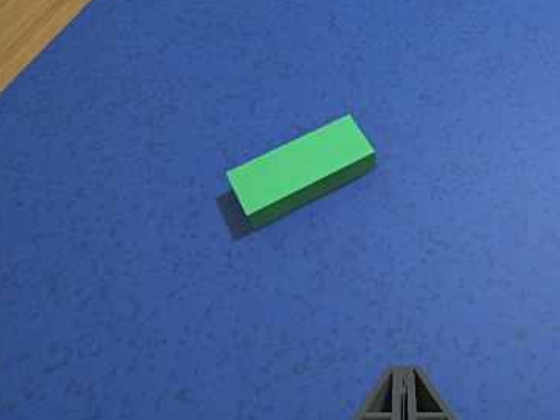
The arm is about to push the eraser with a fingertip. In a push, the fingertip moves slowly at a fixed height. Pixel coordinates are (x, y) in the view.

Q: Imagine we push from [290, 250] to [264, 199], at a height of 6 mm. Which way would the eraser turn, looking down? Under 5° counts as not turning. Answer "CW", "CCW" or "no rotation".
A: CW
